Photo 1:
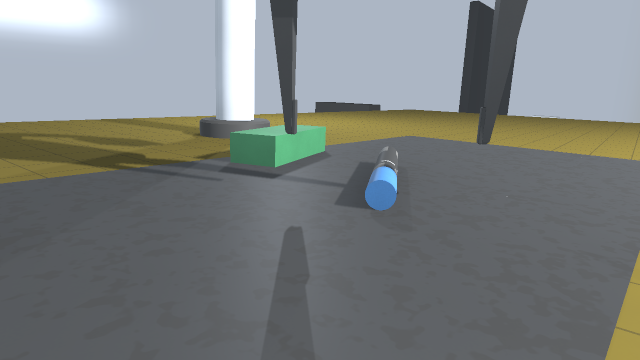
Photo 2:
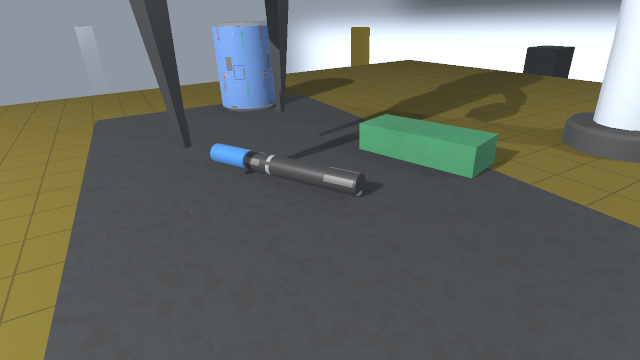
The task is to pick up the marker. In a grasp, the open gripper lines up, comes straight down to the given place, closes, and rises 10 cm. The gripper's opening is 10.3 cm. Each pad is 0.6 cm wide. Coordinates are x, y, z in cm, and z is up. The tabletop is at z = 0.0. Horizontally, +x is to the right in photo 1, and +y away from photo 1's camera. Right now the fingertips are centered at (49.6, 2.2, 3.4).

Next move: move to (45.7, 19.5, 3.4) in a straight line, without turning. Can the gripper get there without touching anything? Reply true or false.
true
